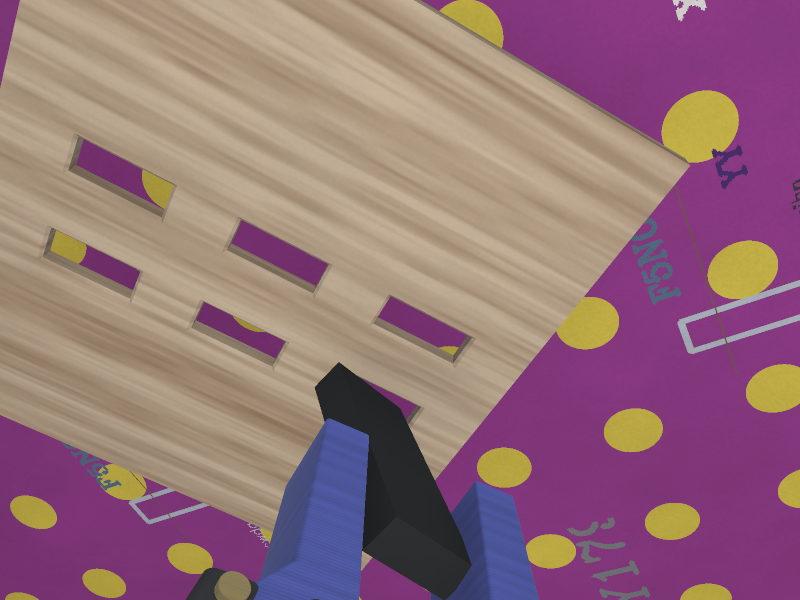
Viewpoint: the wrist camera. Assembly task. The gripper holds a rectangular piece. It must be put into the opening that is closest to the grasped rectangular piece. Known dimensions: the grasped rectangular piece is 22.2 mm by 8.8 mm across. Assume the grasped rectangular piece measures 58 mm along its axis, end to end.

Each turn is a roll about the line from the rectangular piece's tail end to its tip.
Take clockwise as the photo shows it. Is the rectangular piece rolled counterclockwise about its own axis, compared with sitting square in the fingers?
No

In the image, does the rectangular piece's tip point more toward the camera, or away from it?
Away
